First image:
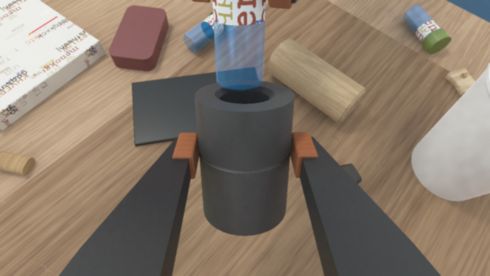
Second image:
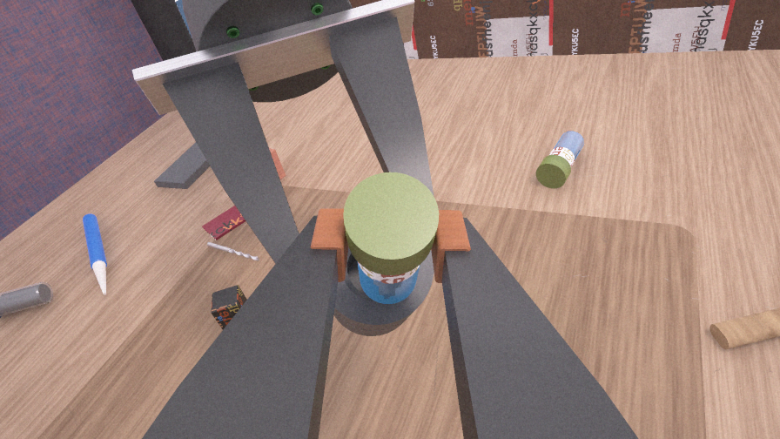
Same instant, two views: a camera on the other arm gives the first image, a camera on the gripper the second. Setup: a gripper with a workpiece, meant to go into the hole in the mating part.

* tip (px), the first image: (239, 82)
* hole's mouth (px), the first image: (244, 93)
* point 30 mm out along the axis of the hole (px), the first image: (244, 1)
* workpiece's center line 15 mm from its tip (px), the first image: (239, 41)
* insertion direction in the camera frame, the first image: [0.00, 0.89, 0.45]
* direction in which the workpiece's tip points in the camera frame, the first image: [0.00, 0.83, 0.55]
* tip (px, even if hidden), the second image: (388, 276)
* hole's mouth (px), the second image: (376, 265)
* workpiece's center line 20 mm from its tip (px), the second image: (389, 254)
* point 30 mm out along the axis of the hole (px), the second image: (381, 240)
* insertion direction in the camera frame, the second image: [-0.07, 0.29, 0.95]
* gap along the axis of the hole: 2.7 mm
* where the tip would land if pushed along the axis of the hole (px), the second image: (387, 278)
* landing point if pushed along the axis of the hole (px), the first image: (239, 89)

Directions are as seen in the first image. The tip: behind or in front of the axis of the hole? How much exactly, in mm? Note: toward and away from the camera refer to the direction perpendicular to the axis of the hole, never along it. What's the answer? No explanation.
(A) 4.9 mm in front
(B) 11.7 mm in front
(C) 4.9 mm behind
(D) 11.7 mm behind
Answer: C

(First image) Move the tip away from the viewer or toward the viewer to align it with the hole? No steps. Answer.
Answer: toward

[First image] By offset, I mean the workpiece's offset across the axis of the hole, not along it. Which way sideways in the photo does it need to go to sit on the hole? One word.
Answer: right

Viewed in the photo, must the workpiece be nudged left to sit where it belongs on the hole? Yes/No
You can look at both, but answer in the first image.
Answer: No

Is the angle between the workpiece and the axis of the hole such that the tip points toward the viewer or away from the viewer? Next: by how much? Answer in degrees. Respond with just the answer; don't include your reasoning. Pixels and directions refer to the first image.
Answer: away, 7.0°

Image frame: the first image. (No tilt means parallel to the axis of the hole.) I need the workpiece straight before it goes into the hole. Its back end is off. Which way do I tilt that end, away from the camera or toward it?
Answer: Away from the camera.

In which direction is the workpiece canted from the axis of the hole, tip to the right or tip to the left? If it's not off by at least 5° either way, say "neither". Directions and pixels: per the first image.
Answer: neither
